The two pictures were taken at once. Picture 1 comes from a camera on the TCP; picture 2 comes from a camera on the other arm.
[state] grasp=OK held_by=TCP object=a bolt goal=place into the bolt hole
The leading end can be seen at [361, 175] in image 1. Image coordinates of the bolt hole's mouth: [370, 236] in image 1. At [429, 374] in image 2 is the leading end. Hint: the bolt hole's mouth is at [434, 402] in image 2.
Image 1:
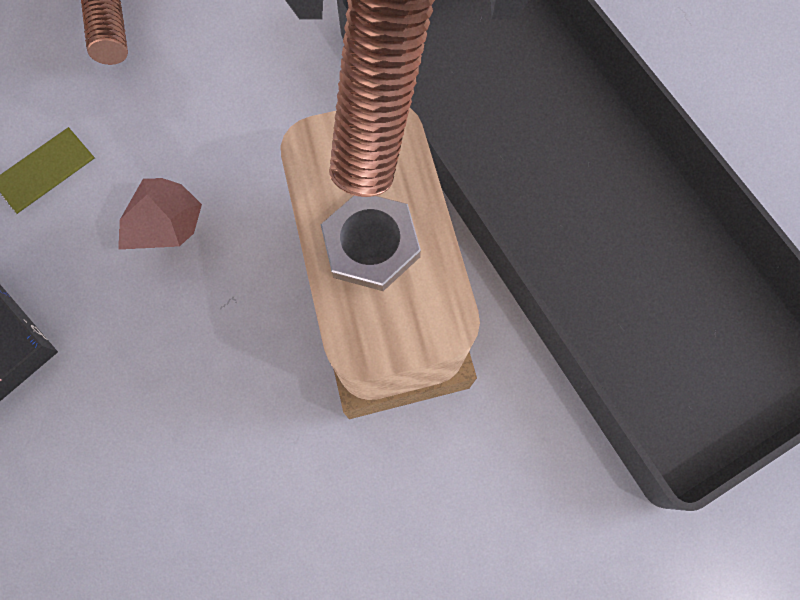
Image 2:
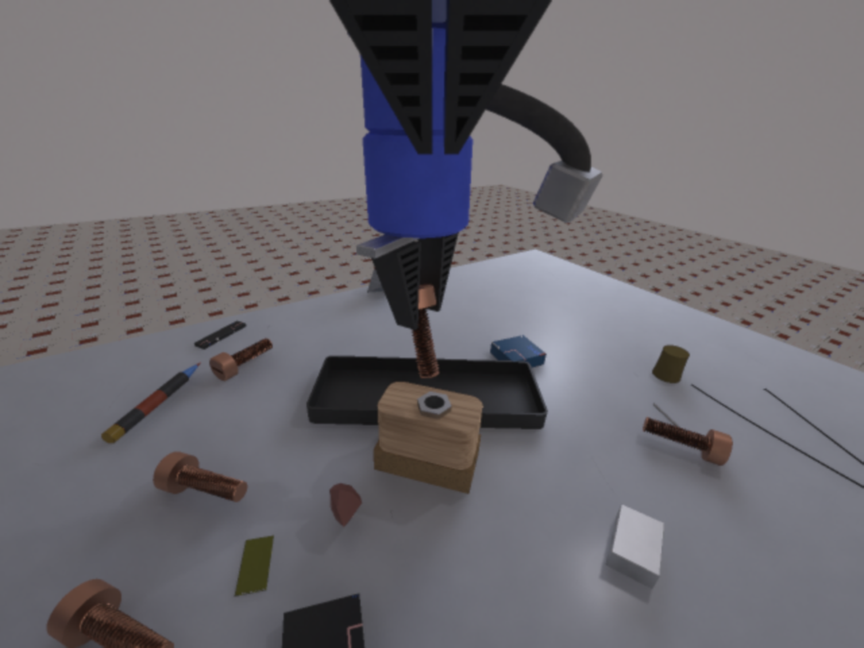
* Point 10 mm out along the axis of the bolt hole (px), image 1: [368, 222]
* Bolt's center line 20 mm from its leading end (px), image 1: [373, 105]
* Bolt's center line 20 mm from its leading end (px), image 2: [424, 350]
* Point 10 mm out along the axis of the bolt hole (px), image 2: [434, 392]
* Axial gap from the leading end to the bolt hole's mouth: 26.0 mm
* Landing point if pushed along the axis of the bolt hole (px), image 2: [428, 400]
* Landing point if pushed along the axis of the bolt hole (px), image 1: [366, 219]
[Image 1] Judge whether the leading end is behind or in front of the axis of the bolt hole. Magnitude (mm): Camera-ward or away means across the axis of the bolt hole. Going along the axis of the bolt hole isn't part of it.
Behind, 5.1 mm
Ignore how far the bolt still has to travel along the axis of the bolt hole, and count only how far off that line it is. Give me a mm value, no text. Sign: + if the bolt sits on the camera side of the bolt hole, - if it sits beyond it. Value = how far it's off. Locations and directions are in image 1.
-5.1
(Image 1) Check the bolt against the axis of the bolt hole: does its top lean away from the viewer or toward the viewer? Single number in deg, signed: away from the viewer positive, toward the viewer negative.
+19
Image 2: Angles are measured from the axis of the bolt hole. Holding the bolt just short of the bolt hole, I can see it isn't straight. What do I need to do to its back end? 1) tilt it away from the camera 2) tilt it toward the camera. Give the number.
2
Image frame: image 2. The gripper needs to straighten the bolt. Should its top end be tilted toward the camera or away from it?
toward
